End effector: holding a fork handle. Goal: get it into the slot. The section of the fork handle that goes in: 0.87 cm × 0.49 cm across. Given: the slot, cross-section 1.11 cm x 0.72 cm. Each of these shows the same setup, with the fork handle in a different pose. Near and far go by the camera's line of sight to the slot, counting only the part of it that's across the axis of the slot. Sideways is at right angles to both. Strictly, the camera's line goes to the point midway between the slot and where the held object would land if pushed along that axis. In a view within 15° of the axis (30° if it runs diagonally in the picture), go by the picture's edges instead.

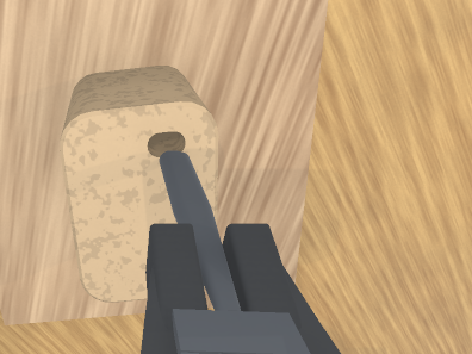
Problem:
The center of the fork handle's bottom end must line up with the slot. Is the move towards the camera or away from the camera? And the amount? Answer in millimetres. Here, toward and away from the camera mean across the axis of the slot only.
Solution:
3 mm towards
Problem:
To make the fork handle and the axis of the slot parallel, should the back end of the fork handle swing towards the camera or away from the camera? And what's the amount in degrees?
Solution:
0.0°
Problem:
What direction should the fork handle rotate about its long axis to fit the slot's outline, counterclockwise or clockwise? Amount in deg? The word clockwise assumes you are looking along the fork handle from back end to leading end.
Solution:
8.7° counterclockwise
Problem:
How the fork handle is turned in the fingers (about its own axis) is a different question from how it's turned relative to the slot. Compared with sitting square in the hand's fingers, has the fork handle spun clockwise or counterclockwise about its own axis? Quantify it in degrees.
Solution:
2.5° clockwise
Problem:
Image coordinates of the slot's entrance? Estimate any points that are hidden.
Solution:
[166, 144]
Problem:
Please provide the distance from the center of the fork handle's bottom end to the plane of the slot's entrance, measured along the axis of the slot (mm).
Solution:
2

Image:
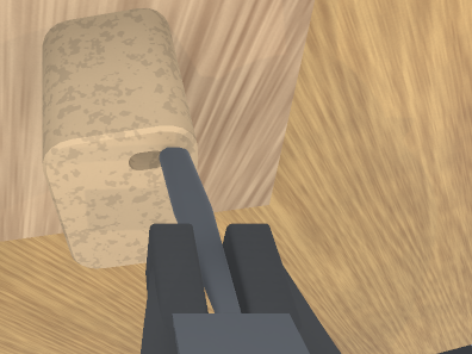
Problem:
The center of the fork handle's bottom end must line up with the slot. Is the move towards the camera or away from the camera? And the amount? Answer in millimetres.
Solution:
2 mm away
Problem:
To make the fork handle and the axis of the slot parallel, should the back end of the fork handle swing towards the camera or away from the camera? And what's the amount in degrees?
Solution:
24.2° away
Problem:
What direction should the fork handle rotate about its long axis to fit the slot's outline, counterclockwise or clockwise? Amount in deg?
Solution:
8.6° counterclockwise
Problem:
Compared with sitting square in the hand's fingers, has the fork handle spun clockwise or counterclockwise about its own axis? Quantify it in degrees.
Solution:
0.0°
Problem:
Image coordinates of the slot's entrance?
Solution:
[147, 160]
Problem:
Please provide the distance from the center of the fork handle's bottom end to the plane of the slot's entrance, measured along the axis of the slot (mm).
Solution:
1

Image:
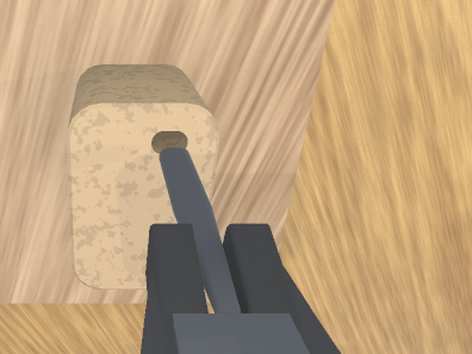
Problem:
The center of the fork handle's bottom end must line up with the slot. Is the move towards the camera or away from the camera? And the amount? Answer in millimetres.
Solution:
0 mm
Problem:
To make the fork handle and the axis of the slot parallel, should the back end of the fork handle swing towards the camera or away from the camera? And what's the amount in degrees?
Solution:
0.0°
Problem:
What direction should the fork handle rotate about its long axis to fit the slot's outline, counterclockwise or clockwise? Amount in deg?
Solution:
0.0°
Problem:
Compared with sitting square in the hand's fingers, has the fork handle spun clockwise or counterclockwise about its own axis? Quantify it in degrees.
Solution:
0.0°
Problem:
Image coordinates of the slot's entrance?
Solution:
[169, 142]
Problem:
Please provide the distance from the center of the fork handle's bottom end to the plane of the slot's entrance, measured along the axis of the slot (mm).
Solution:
8

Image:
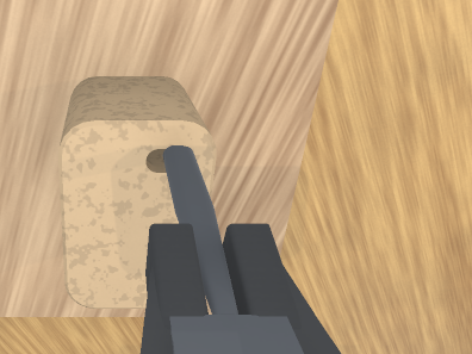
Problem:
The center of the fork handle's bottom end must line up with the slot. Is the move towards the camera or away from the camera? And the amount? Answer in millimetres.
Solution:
2 mm away
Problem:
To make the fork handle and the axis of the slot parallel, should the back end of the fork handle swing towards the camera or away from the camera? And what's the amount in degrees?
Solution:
0.1° towards
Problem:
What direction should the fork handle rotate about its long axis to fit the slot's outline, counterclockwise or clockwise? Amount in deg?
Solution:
0.0°
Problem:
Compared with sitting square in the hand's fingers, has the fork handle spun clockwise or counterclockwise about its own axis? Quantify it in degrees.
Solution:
0.0°
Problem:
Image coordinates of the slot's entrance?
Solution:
[164, 161]
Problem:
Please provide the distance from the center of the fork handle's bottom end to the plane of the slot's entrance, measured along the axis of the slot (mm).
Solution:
0

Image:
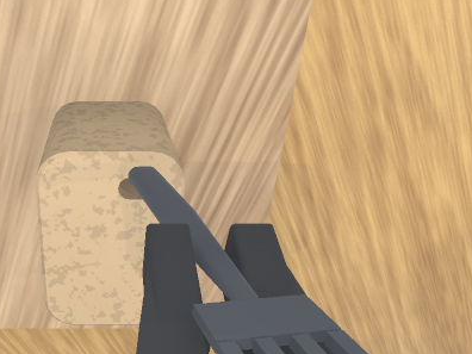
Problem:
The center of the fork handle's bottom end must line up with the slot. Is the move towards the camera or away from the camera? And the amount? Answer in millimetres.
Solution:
7 mm away
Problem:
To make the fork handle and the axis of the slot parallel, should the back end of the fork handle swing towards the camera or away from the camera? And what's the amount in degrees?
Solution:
4.2° away
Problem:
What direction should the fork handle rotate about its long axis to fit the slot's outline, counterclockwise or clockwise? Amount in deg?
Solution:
0.0°
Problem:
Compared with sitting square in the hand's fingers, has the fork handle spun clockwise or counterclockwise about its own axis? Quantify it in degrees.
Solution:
0.5° counterclockwise
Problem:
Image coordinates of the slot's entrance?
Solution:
[136, 188]
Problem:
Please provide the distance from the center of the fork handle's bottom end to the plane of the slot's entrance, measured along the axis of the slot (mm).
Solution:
5

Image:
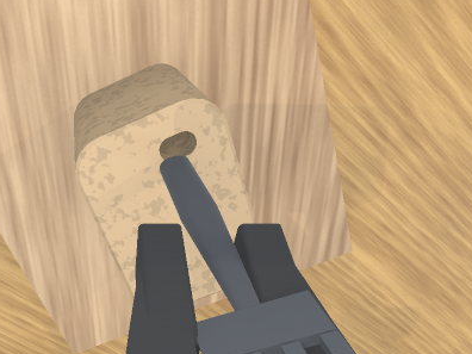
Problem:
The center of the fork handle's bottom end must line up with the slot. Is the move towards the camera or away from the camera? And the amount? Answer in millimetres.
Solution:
3 mm towards
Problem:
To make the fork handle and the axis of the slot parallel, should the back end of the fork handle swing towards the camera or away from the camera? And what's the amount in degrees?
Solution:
1.9° away
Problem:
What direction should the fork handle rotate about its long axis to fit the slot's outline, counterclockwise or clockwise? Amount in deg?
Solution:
4.8° counterclockwise
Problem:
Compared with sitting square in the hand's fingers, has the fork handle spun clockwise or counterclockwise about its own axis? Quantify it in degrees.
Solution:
18.4° counterclockwise
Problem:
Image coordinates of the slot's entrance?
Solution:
[178, 146]
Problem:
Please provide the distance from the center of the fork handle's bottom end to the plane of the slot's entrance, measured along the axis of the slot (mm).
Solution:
0

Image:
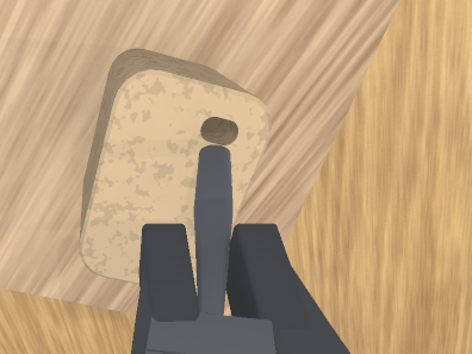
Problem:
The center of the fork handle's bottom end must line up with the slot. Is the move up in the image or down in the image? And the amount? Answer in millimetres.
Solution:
5 mm up
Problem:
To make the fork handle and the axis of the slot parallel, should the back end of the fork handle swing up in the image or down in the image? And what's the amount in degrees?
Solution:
4.4° up
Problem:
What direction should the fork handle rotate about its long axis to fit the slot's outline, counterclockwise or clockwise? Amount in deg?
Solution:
13.8° clockwise
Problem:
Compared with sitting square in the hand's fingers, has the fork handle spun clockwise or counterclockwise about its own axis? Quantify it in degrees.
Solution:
0.4° counterclockwise
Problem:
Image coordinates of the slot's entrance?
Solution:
[219, 131]
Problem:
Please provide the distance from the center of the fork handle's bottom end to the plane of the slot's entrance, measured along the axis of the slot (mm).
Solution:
2

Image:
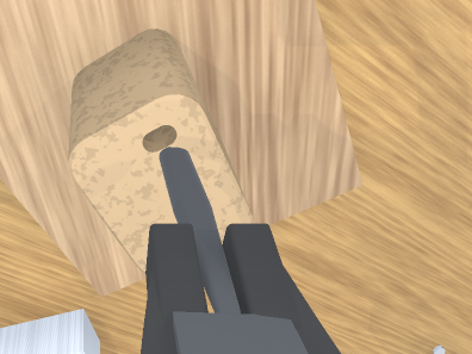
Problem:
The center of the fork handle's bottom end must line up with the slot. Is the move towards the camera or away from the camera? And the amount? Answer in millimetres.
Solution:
1 mm away
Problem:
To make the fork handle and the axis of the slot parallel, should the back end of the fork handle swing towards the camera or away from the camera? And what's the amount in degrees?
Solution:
10.0° away
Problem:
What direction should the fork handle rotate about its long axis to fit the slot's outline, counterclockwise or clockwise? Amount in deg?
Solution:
32.8° counterclockwise
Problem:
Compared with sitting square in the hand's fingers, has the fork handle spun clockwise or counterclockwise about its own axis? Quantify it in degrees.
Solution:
2.3° clockwise
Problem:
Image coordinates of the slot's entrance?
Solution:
[159, 138]
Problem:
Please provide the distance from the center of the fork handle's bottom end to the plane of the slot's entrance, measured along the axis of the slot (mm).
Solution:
12
